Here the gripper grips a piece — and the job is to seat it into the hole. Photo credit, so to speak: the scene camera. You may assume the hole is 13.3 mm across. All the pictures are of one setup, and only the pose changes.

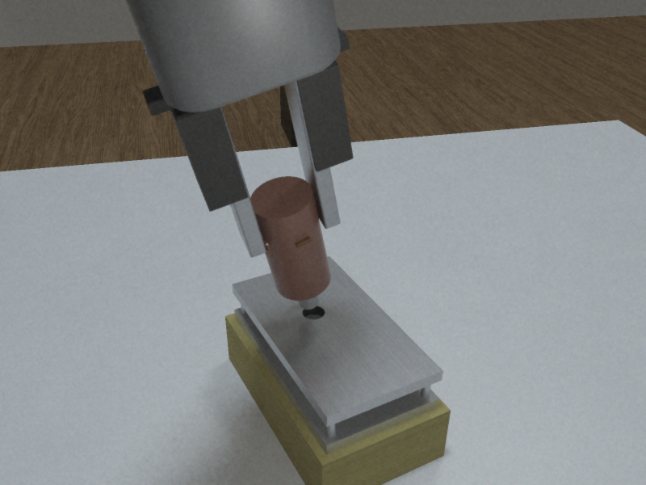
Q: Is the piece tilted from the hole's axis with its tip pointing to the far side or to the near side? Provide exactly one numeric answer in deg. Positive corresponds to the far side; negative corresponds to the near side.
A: 13

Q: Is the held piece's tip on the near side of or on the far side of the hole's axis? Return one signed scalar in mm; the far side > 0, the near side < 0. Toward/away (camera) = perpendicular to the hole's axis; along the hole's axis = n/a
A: -3.2

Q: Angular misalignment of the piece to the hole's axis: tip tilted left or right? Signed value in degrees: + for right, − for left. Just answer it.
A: 10

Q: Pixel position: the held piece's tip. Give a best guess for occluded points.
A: (309, 302)

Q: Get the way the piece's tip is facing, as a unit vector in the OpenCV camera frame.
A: [0.16, 0.71, 0.69]

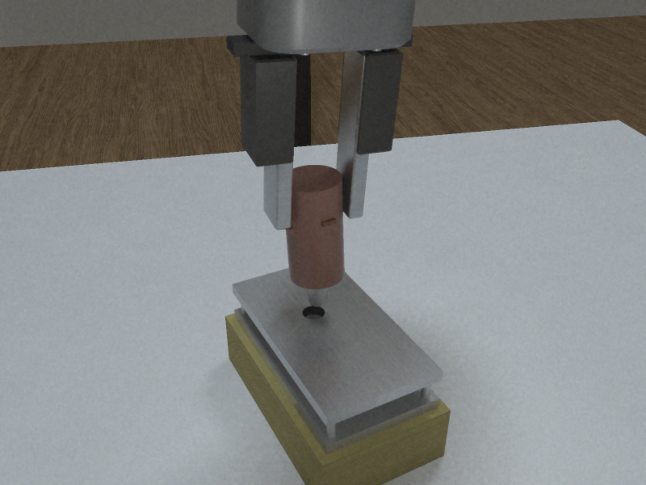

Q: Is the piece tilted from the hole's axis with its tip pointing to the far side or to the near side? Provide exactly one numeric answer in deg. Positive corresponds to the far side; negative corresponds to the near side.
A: 1

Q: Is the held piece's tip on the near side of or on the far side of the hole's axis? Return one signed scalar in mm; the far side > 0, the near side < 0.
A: 2.0

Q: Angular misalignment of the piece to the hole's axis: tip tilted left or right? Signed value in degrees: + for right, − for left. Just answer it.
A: 3

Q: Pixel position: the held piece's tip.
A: (318, 301)

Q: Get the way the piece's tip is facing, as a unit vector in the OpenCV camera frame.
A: [0.04, 0.84, 0.54]

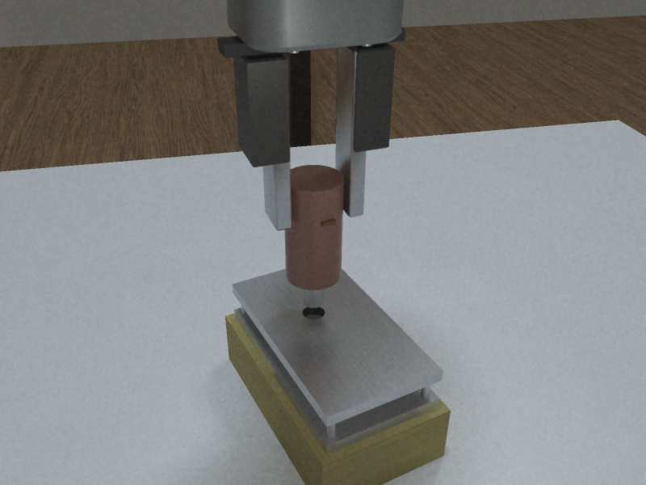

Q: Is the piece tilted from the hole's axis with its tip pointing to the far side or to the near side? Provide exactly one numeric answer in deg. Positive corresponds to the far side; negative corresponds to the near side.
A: 0

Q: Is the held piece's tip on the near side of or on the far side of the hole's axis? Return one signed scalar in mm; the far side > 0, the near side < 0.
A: 0.0

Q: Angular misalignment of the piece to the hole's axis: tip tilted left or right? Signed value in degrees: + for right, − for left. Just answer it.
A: 0

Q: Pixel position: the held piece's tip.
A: (313, 302)

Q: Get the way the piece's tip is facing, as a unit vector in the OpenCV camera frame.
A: [-0.01, 0.85, 0.53]

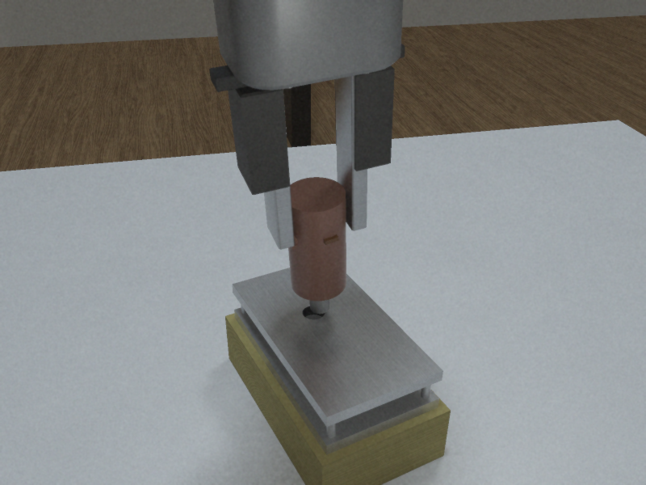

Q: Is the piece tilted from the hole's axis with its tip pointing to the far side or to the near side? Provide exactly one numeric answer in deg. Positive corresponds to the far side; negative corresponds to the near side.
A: 7

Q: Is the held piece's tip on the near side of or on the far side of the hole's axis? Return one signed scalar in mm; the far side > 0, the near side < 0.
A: 1.1

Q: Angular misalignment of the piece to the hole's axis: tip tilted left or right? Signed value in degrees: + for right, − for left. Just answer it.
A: 2

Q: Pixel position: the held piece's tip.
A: (319, 307)

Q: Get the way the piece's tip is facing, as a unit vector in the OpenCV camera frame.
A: [0.03, 0.78, 0.62]

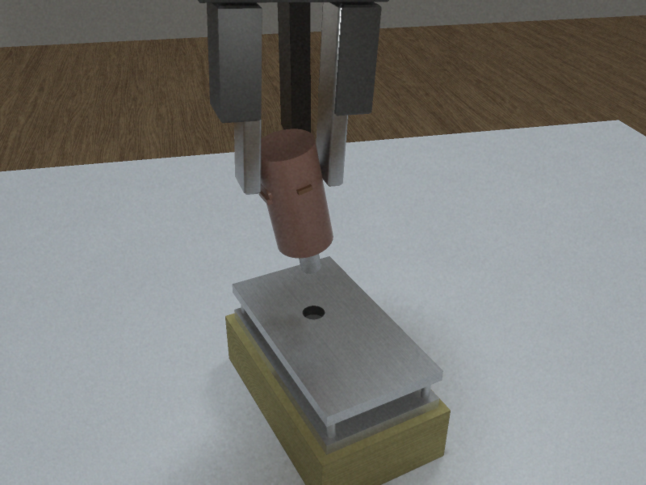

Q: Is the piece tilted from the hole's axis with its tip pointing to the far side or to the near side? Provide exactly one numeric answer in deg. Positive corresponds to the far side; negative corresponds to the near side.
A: 6

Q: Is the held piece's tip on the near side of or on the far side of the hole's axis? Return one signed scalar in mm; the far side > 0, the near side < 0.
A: 4.4

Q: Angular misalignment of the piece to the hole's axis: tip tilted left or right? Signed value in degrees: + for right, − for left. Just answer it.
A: 10

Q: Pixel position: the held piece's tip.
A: (311, 267)

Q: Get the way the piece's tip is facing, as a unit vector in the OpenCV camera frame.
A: [0.16, 0.78, 0.60]

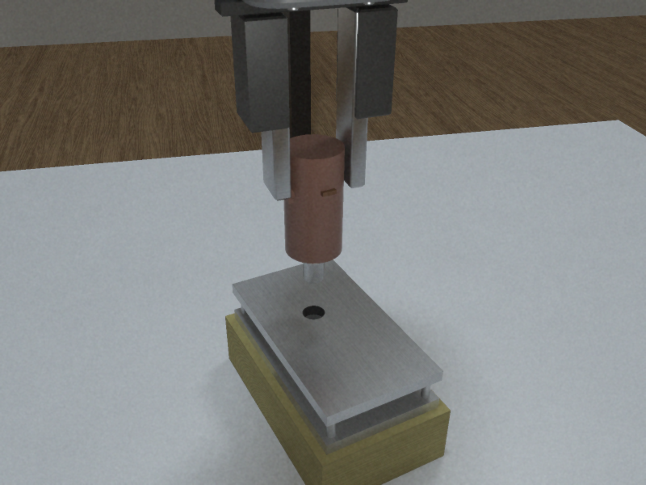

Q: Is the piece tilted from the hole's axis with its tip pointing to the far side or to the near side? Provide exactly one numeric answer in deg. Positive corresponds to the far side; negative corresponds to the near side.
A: 0

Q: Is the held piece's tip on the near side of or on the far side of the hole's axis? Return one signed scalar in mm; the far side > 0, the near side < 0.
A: -0.2

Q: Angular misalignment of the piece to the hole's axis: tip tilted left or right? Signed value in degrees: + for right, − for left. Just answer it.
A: 0

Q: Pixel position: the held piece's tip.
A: (313, 277)

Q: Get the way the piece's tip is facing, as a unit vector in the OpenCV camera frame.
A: [-0.01, 0.85, 0.53]

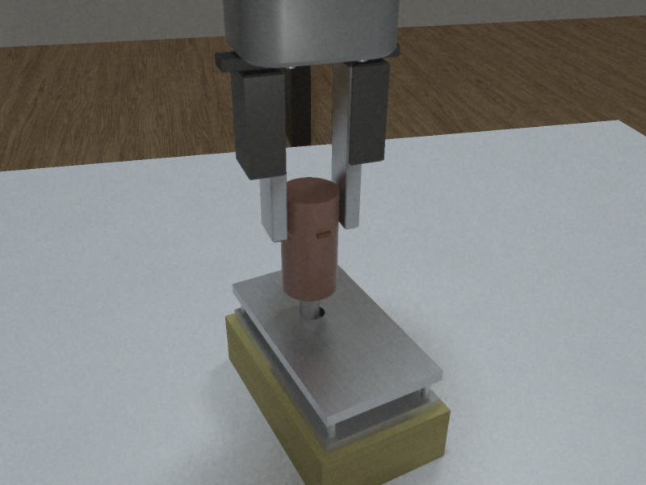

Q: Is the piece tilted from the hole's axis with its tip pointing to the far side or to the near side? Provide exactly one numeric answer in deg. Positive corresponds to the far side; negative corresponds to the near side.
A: -1

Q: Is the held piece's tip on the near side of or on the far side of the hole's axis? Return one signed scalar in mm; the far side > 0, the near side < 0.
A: -0.9

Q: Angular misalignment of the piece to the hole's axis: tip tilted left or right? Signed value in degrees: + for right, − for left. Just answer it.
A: 0

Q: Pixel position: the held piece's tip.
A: (309, 313)

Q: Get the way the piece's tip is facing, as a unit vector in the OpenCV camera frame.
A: [-0.01, 0.86, 0.51]

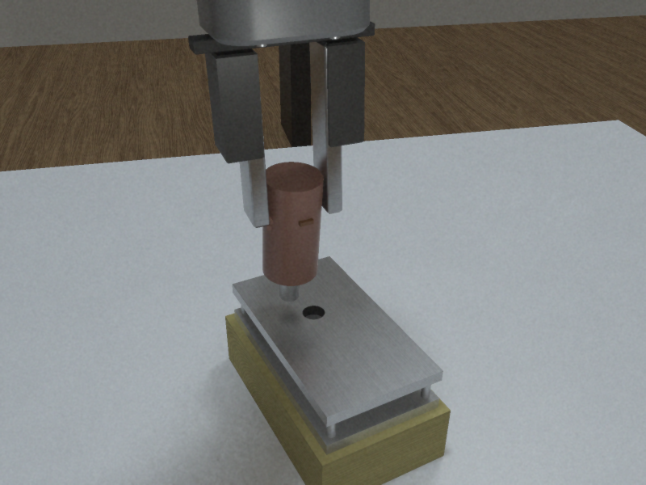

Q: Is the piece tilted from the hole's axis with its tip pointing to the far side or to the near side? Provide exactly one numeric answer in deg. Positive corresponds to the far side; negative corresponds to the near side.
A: 4

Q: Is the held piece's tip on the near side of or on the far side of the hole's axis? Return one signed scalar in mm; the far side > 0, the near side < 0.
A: 6.1

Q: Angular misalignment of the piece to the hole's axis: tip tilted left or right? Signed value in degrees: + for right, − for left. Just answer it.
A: -3

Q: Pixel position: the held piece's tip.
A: (289, 295)

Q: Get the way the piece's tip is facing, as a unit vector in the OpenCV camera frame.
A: [-0.06, 0.81, 0.58]
